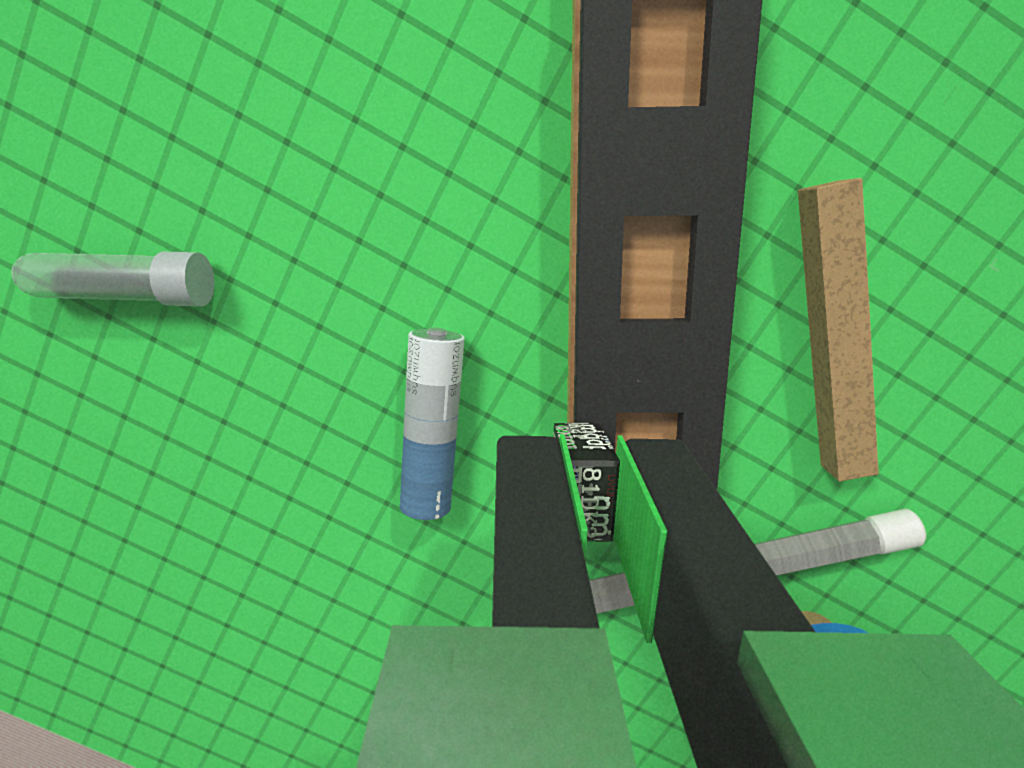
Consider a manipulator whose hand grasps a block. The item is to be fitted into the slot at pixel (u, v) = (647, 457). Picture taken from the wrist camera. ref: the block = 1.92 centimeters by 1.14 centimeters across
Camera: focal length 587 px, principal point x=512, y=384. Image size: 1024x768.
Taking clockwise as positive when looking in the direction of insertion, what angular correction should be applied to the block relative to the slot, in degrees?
-3°
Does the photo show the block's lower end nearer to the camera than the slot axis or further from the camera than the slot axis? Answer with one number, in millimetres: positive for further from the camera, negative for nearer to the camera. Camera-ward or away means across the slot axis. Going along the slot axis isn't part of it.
-6.3
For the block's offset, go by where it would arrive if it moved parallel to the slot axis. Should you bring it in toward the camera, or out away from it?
Out away from it
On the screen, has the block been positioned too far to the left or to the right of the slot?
It has been positioned too far to the left.
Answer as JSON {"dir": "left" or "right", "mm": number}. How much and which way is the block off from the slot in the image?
{"dir": "left", "mm": 17.8}
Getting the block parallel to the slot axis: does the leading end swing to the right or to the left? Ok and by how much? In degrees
4° right
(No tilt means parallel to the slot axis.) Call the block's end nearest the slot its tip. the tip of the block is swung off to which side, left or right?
left
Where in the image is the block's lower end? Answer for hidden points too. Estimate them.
x=573, y=457
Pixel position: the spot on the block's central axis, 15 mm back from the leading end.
x=583, y=482
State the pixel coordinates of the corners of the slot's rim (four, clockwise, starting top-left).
x=616, y=412, x=683, y=412, x=677, y=501, x=613, y=501
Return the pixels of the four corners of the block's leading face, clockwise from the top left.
x=557, y=425, x=594, y=425, x=589, y=488, x=553, y=488
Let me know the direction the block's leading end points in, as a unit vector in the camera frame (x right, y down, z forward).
[-0.05, -0.27, 0.96]
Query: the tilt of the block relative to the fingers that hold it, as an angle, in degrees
4
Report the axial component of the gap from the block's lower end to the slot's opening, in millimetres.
0.6
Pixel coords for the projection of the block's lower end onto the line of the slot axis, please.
x=648, y=458
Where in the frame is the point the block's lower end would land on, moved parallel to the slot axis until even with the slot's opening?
x=573, y=456
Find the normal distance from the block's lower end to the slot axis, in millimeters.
18.9
